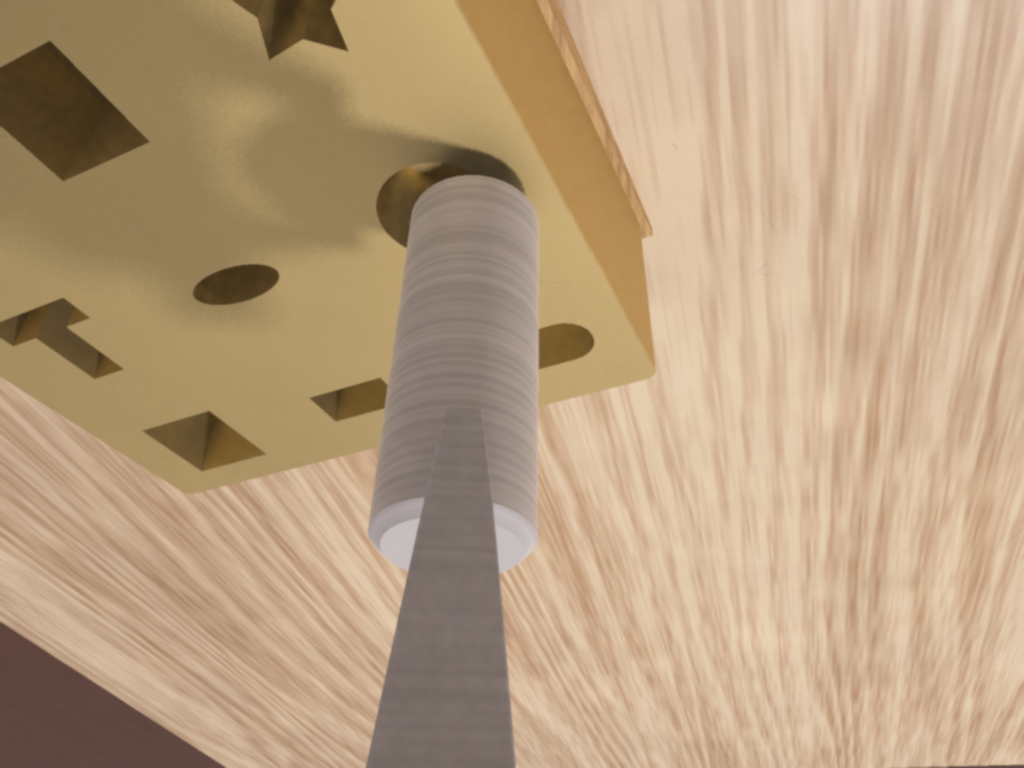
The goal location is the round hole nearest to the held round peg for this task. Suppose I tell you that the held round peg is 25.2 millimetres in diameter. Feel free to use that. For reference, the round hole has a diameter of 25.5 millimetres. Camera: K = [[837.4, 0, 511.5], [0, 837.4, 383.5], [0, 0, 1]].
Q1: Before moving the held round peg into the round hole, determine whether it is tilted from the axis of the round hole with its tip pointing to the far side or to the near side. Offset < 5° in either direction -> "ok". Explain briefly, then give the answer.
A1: If it were straight, the held round peg would be seen about 43° from end-on
It's seen about 42° from end-on
Its tail end leans 43 - 42 = 1° to the near side, so its tip points to the far side
Final answer: ok
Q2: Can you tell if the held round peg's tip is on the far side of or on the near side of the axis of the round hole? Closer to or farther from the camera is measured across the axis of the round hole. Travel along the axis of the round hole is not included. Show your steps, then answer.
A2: Tip at [475, 219], round hole at [438, 212]
Gap along the axis ≈ 4.9 mm
Pushed straight in, it lands at [476, 202]
Its miss has a component of 13.4 px to the near side
Scale that way ≈ 3.74 px/mm
Offset = 13.4 / 3.74 = 3.6 mm
Final answer: near side
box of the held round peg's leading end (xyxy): [422, 176, 528, 257]
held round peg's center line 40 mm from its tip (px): [464, 380]
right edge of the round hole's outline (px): [500, 218]
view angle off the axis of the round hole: 42°
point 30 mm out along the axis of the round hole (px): [427, 324]
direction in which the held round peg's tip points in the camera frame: [0.02, -0.80, 0.60]
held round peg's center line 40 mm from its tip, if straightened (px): [465, 381]
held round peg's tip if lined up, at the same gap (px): [436, 229]
